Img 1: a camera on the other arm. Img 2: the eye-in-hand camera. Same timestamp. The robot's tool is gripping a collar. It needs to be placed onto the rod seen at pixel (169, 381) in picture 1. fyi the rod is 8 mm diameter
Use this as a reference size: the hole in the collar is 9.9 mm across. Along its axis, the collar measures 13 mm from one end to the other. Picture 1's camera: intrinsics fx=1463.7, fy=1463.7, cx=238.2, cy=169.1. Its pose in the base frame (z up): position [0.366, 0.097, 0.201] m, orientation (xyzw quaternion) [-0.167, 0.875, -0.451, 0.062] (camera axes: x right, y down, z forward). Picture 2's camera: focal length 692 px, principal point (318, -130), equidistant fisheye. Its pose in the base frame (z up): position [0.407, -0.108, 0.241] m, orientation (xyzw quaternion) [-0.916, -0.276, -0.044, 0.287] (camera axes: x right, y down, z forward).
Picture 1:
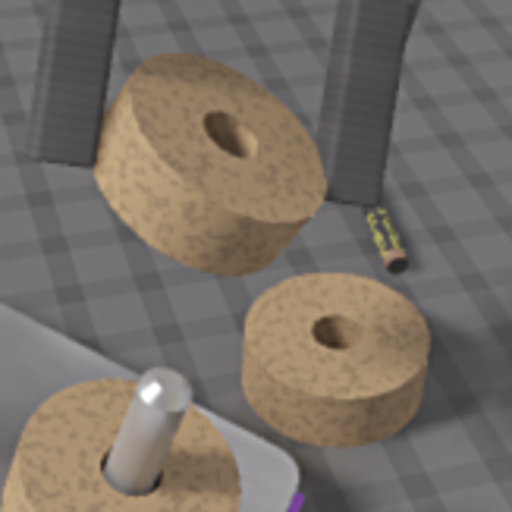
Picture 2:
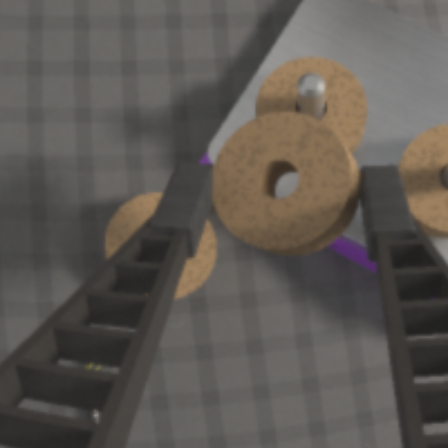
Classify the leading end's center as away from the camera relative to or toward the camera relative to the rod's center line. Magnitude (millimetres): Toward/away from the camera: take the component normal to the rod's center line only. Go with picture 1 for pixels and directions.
32 mm away

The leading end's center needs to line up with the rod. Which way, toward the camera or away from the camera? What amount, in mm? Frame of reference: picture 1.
32 mm toward

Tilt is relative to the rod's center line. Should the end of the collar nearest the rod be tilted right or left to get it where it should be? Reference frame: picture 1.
right

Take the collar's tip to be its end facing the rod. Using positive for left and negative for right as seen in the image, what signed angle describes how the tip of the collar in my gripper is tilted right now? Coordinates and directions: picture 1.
13°

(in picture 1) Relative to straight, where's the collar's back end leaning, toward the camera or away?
It's leaning away from the camera.

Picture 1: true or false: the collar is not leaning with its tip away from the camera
true
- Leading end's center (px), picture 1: (188, 189)
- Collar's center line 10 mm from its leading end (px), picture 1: (220, 147)
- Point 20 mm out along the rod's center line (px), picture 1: (208, 289)
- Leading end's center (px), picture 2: (293, 190)
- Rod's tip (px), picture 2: (310, 82)
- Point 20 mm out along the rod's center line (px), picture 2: (310, 55)
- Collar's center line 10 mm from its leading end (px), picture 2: (282, 181)
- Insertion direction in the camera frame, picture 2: [0.00, 0.63, 0.78]
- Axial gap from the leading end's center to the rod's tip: 7 mm
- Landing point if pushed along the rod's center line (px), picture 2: (294, 195)
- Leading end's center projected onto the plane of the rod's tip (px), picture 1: (176, 221)
